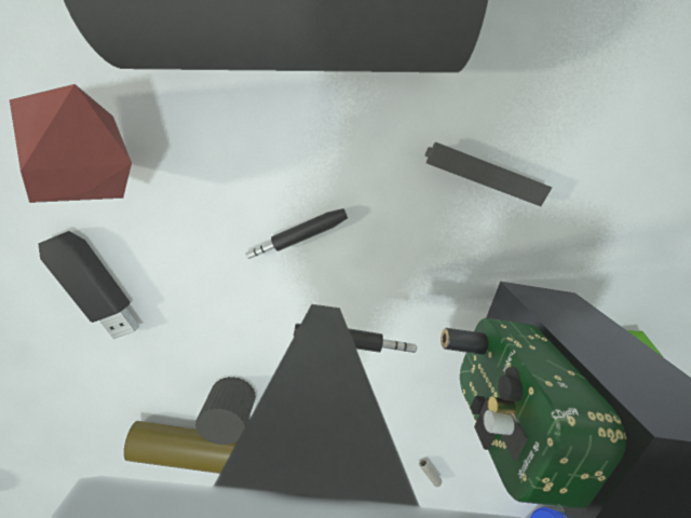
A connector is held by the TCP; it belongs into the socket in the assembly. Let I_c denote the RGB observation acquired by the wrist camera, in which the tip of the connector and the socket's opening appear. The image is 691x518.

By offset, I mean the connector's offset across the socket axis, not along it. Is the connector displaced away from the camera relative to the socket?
Yes

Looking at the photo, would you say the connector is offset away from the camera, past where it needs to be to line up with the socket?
Yes

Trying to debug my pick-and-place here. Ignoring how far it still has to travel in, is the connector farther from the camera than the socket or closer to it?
Farther

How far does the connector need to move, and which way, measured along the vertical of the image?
5.3 mm toward the top
